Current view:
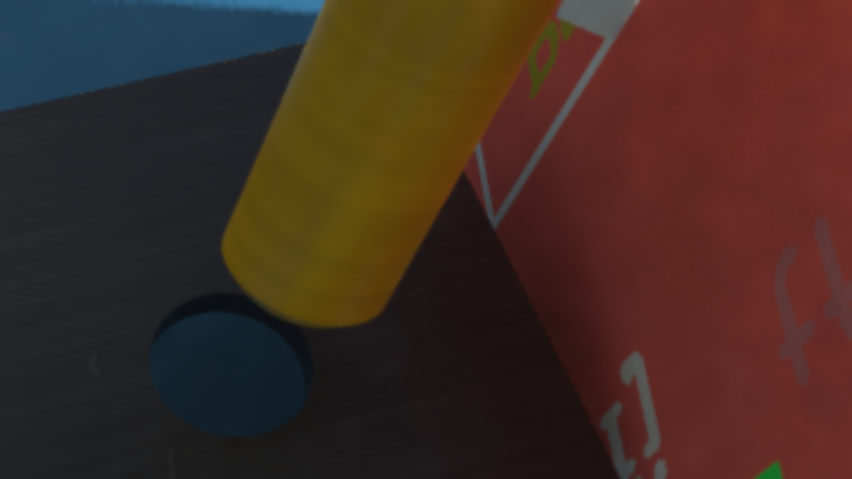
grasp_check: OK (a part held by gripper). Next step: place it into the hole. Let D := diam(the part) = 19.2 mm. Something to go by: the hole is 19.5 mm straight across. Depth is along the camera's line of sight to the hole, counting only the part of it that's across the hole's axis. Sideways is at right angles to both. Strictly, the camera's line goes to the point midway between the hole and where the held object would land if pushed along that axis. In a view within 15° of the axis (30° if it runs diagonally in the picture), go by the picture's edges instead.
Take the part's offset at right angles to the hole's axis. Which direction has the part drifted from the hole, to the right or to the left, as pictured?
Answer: It has drifted to the right.
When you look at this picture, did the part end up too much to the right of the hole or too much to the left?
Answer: right
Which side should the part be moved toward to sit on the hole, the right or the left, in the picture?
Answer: left
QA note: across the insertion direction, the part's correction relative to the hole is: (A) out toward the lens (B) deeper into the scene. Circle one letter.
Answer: A
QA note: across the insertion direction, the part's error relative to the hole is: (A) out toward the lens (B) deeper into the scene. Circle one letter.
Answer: B
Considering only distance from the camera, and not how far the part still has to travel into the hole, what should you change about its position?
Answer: Move it closer to the camera
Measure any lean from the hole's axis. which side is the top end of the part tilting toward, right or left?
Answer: right
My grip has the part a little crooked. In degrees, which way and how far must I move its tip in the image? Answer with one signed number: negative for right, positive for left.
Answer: -3°
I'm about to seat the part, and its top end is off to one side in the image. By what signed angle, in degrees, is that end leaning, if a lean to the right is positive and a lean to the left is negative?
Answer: 3°
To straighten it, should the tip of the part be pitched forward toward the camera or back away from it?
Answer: The tip should be pitched back away from the camera.
